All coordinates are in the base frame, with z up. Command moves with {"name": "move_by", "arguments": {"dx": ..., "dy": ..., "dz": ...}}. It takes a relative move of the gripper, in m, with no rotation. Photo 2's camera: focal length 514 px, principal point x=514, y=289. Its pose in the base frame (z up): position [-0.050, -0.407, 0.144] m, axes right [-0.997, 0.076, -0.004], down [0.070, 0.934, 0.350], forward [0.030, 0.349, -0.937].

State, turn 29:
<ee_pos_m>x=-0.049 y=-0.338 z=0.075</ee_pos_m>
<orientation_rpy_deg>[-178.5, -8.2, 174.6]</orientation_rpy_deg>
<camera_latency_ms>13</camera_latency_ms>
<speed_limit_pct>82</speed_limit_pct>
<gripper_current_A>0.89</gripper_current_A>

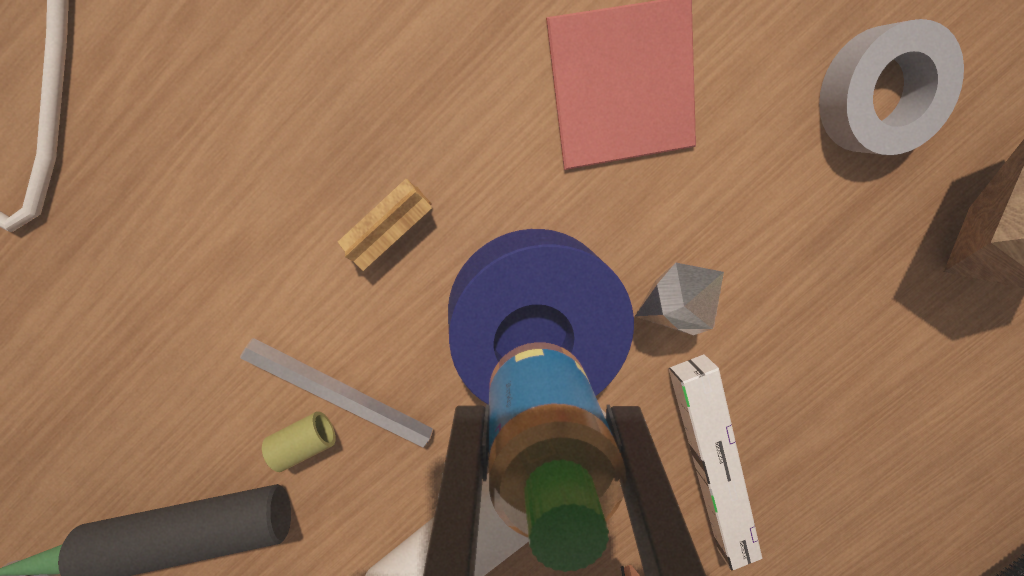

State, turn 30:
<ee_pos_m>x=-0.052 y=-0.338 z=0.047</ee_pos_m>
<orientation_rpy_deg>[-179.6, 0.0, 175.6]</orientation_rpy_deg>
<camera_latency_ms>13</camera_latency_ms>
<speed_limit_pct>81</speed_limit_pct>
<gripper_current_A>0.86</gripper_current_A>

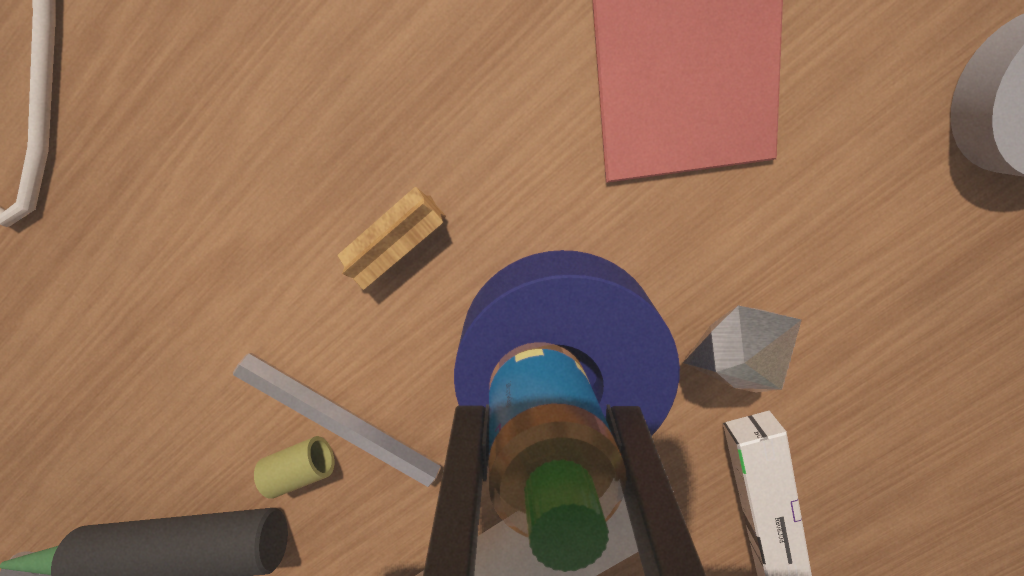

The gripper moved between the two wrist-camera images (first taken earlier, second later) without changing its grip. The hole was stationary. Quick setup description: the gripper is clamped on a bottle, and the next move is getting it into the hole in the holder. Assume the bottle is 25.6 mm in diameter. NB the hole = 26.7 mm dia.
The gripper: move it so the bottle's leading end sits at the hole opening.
{"name": "move_by", "arguments": {"dx": -0.005, "dy": 0.003, "dz": -0.003}}
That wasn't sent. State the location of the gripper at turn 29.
x=-0.049 y=-0.338 z=0.075
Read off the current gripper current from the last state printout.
0.86 A
